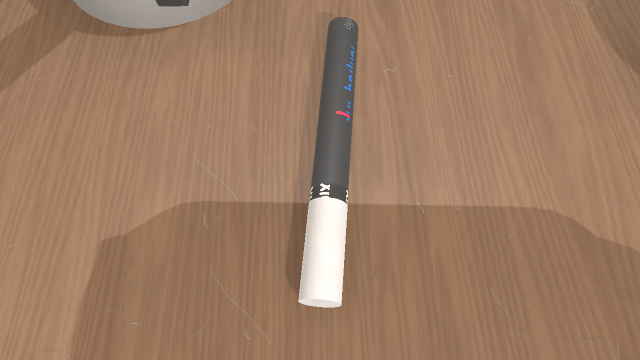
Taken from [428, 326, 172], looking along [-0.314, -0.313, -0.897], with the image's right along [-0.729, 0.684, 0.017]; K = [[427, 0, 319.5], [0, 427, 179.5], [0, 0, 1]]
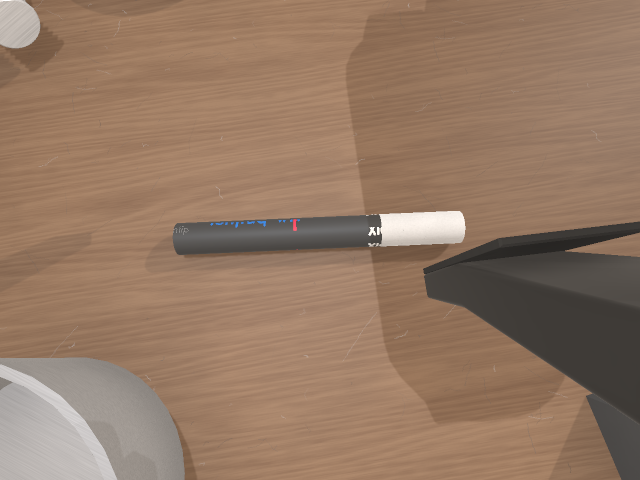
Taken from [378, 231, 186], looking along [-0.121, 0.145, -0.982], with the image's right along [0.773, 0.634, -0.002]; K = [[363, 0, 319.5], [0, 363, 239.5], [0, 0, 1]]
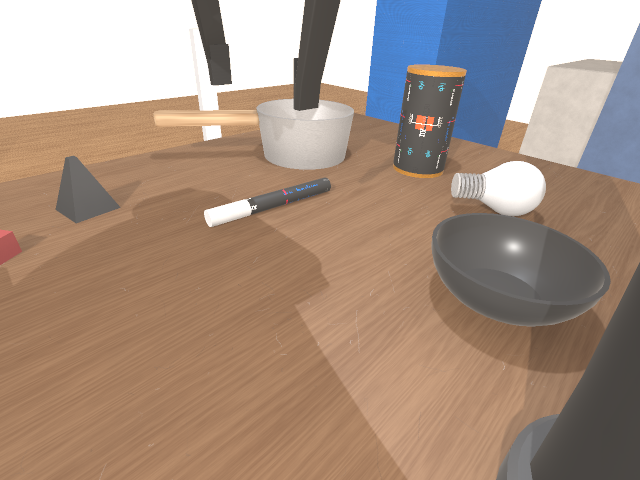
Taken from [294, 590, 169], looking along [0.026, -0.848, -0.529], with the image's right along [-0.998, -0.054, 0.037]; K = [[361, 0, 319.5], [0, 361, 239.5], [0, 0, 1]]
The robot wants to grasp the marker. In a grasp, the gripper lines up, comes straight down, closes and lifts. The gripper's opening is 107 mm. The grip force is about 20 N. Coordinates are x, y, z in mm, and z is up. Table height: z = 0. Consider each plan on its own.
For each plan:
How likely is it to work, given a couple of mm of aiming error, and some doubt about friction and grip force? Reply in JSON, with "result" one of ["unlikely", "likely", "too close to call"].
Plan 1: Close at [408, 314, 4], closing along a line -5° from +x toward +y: {"result": "unlikely"}
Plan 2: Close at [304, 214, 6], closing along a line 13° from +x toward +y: {"result": "unlikely"}
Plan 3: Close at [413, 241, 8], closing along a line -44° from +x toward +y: {"result": "unlikely"}
